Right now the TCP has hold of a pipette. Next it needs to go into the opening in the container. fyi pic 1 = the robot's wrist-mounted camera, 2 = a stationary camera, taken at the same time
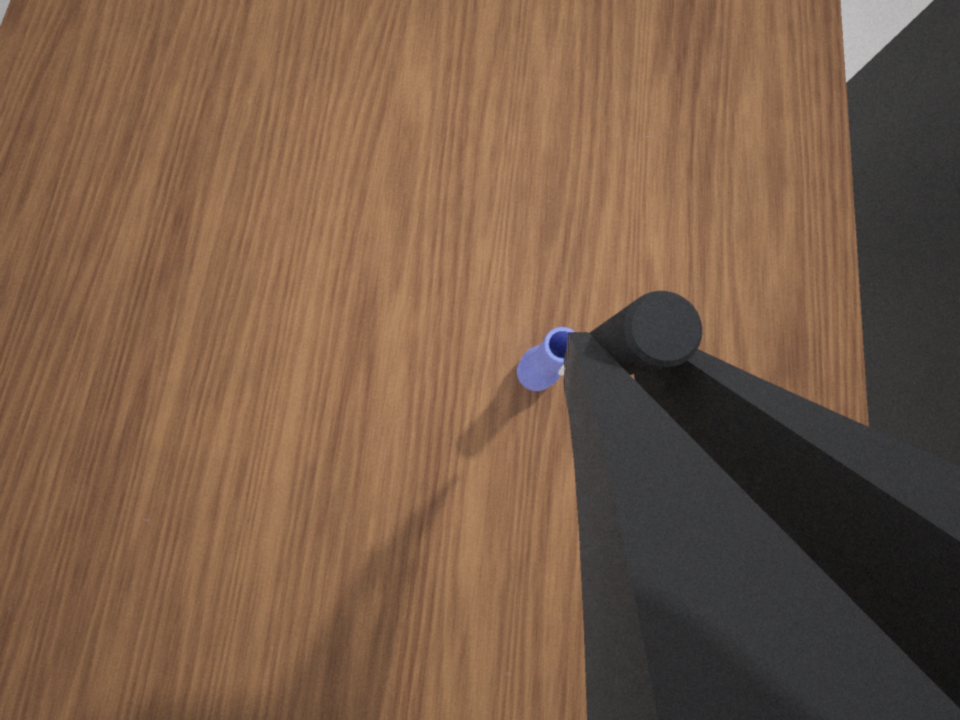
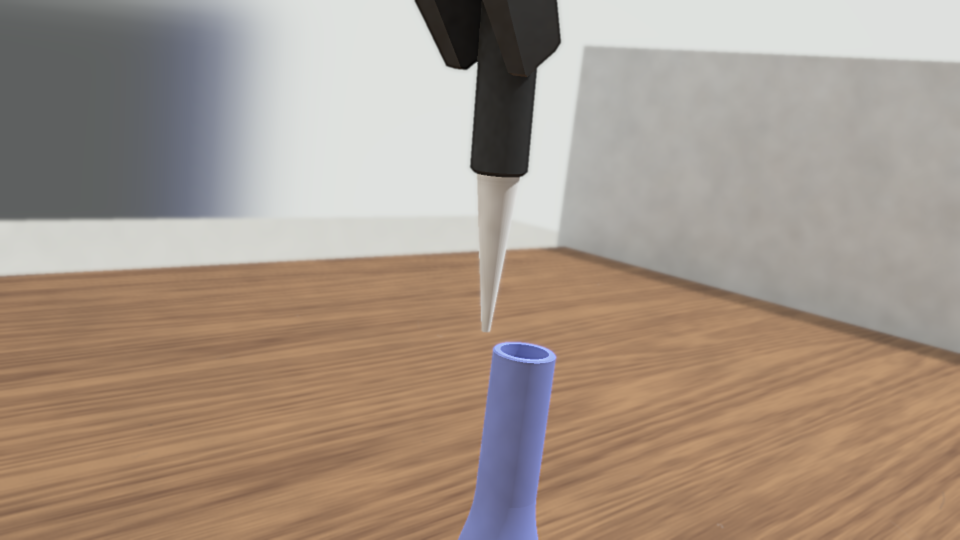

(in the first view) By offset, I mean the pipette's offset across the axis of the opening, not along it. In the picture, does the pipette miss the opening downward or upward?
It misses downward in the picture.
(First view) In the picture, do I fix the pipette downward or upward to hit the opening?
Fix it upward in the picture.
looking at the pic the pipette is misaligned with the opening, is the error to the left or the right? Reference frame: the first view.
to the left
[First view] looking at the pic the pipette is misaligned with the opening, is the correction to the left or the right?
to the right
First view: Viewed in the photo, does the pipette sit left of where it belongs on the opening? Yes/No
Yes
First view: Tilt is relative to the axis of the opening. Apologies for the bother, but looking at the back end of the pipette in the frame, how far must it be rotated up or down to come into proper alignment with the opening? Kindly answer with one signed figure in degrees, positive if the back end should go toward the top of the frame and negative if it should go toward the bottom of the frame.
+3°
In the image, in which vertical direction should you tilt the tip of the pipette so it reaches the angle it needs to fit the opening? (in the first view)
Down
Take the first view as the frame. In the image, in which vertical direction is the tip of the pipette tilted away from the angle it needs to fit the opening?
Up
